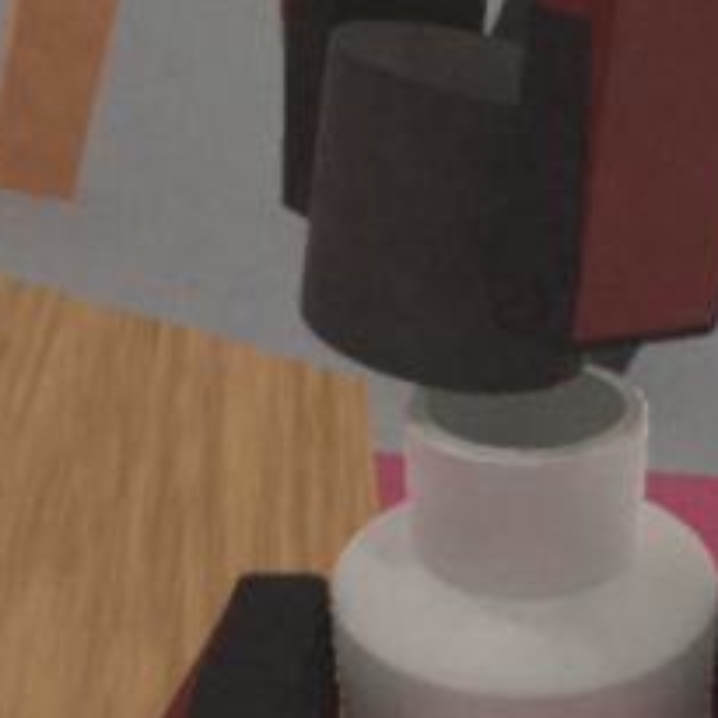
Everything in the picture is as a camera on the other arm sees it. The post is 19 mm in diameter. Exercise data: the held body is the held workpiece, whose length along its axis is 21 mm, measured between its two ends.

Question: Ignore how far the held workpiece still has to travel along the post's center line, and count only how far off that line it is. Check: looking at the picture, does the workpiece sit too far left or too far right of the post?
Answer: Too far left
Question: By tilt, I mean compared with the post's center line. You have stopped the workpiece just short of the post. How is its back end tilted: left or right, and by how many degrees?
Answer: Right, 12°
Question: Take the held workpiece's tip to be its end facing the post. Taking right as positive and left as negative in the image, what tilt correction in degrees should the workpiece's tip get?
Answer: 12°
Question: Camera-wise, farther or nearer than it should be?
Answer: Farther
